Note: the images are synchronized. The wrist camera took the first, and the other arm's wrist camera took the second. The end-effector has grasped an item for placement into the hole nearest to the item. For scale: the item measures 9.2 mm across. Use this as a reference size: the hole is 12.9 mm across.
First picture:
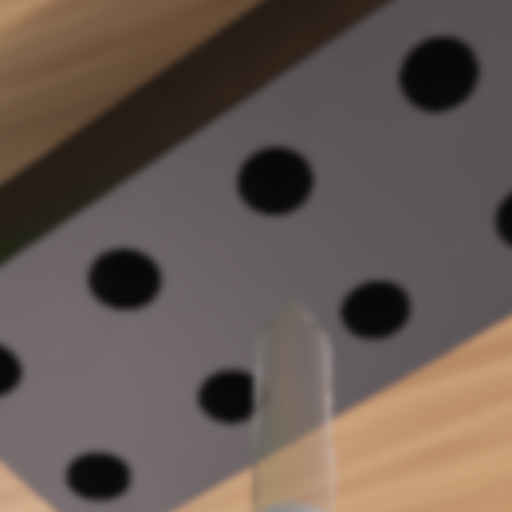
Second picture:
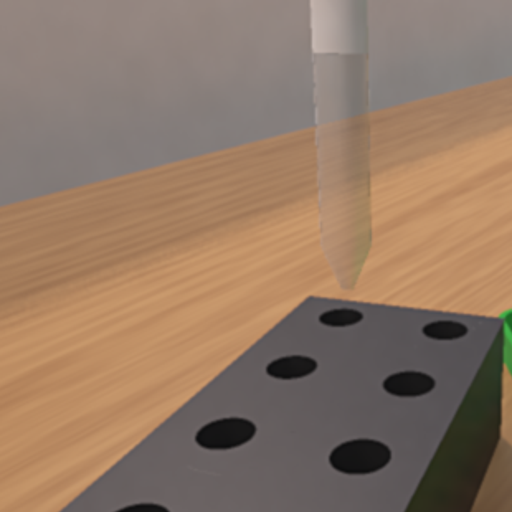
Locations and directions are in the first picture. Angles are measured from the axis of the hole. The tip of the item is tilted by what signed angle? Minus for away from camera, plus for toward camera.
+3°
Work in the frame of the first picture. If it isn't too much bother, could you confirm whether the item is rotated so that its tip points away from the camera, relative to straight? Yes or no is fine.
No
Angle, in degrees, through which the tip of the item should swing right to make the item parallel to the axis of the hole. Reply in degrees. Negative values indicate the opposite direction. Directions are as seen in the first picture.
-5
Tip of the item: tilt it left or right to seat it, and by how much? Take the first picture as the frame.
Left by 5°
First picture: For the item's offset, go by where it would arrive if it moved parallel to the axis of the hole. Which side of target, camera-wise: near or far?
Far.
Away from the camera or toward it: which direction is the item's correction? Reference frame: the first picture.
Toward the camera.
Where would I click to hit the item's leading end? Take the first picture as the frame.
[293, 307]
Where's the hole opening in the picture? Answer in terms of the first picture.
[275, 181]
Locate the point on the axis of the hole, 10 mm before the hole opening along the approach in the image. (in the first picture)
[279, 210]
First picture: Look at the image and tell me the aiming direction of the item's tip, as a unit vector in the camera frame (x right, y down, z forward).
[0.01, -0.60, 0.80]
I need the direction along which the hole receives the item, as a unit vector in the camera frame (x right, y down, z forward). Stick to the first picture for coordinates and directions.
[-0.06, -0.54, 0.84]
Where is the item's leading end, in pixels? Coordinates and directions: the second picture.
[347, 288]
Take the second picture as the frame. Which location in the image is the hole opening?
[360, 456]
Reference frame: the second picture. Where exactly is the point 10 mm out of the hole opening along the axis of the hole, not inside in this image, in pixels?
[357, 414]
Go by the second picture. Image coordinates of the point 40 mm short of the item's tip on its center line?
[340, 61]
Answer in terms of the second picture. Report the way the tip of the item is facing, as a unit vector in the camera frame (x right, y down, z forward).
[-0.01, 0.95, 0.32]
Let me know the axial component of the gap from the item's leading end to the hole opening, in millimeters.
36.9 mm
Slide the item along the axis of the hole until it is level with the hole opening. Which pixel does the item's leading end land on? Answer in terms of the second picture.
[357, 454]
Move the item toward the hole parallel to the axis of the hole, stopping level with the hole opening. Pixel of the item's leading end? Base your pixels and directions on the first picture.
[275, 186]
